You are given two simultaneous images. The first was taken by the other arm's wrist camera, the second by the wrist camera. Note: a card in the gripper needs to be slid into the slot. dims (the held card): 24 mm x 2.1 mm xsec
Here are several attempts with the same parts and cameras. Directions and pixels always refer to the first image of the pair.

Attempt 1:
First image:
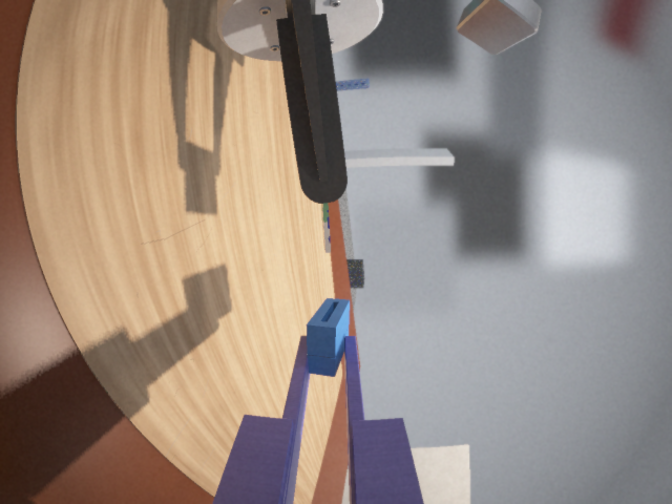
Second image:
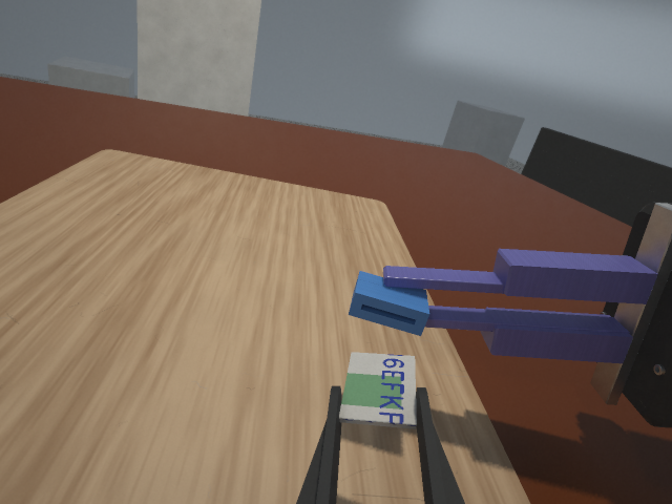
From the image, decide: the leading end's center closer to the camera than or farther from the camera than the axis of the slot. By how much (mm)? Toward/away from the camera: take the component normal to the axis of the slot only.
Farther, 1 mm
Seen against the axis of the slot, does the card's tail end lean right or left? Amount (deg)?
Left, 4°
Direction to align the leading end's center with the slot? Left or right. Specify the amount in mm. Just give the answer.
Right, 2 mm

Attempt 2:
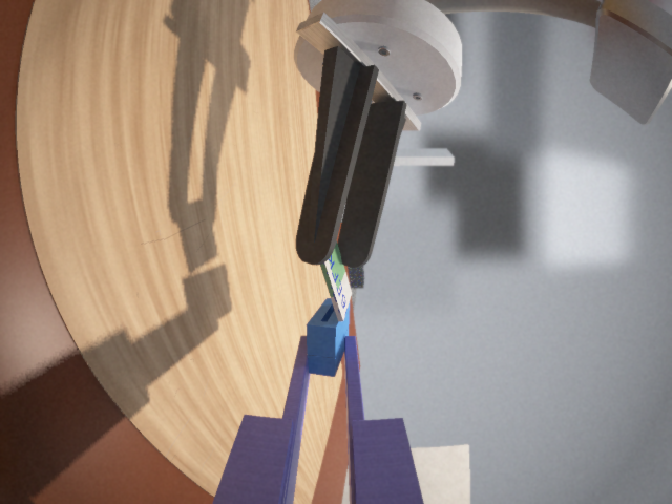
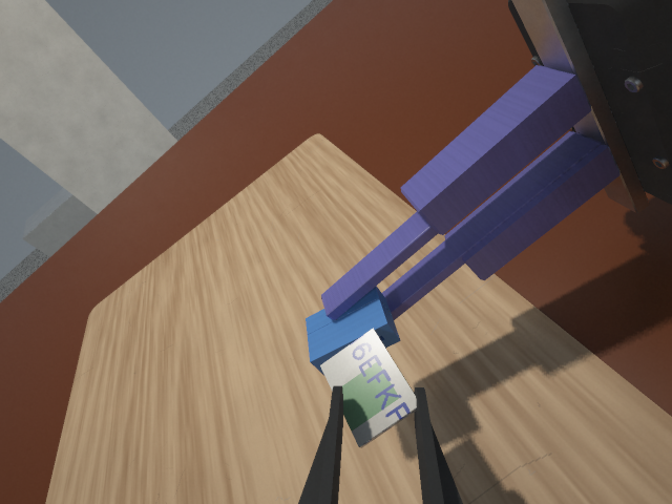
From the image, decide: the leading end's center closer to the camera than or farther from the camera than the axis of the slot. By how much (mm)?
Closer, 1 mm
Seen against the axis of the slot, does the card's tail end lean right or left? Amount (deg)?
Left, 17°
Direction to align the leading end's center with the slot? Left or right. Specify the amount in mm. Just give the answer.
Left, 7 mm

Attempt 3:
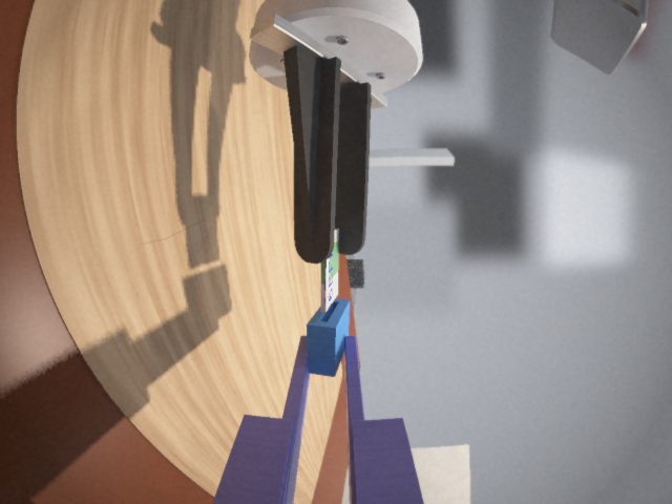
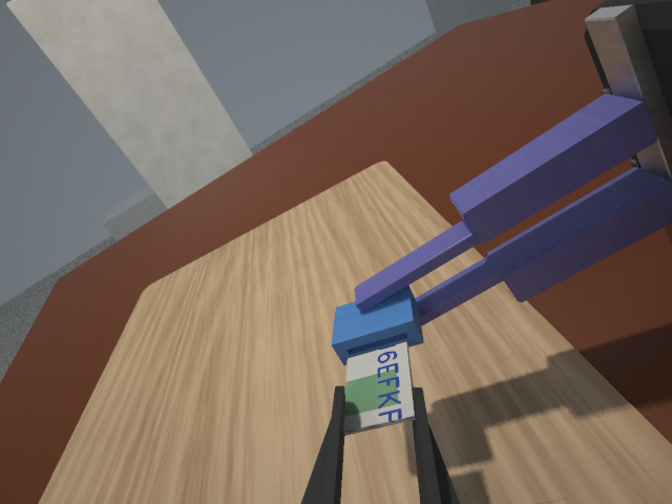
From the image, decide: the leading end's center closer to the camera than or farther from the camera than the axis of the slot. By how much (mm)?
0 mm
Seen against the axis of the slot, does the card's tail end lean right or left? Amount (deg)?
0°
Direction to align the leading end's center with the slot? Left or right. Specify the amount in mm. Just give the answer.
0 mm

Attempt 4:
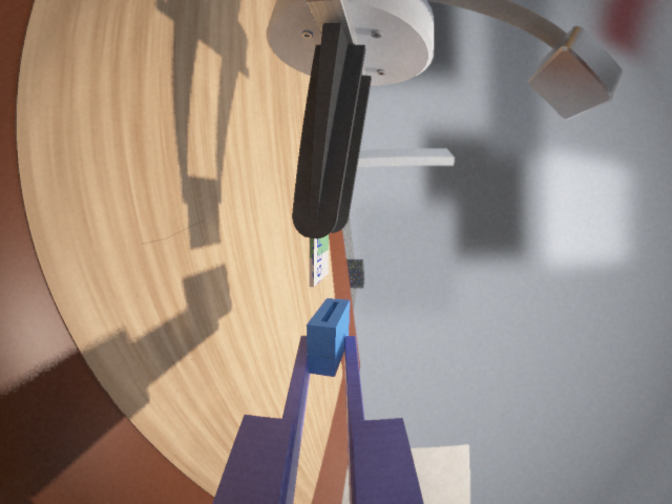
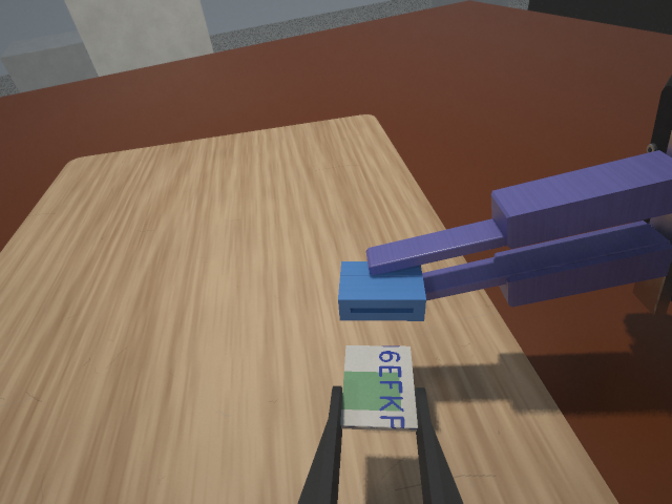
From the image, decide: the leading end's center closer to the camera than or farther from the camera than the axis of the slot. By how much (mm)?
Farther, 3 mm
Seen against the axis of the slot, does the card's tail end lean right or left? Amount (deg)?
0°
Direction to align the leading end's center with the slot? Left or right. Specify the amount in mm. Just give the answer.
Right, 5 mm

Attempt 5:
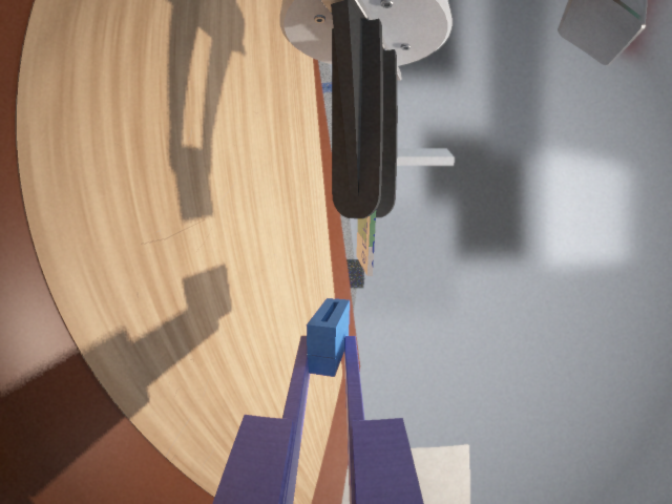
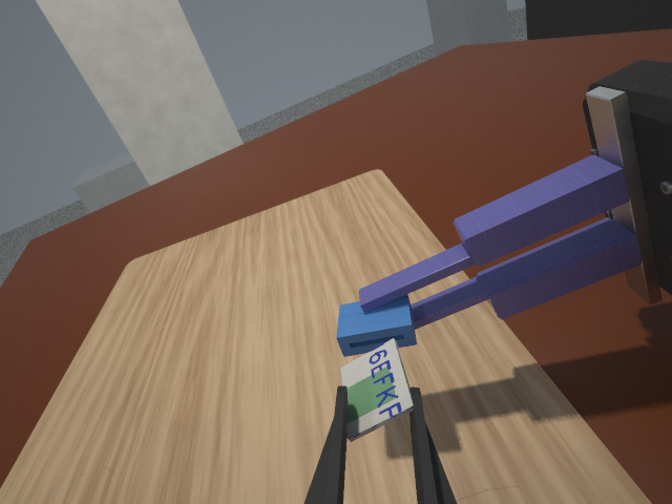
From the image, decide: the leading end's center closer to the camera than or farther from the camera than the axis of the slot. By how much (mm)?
Closer, 2 mm
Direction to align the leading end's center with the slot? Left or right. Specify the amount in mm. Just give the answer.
Left, 14 mm

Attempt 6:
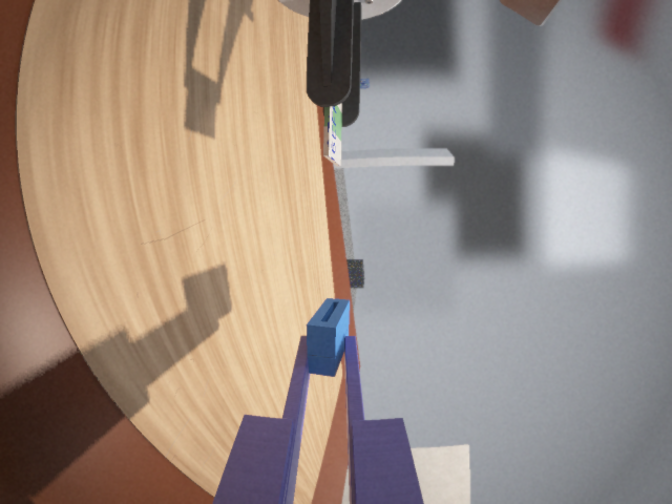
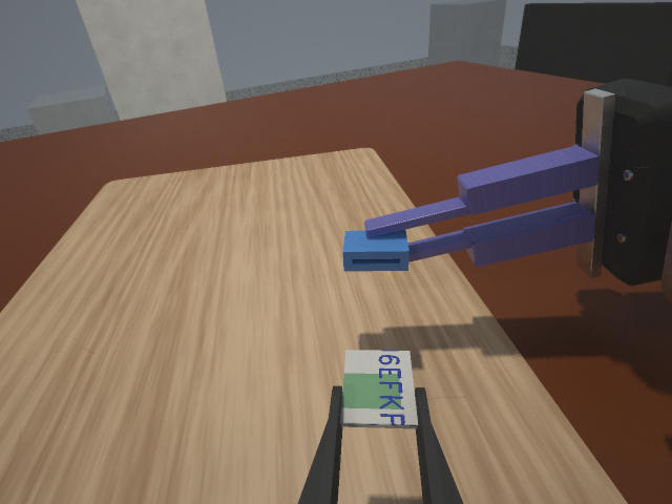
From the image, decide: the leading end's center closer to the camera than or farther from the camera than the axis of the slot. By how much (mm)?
0 mm
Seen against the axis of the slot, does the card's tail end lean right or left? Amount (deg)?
0°
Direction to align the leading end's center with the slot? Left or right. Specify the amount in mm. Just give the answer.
0 mm
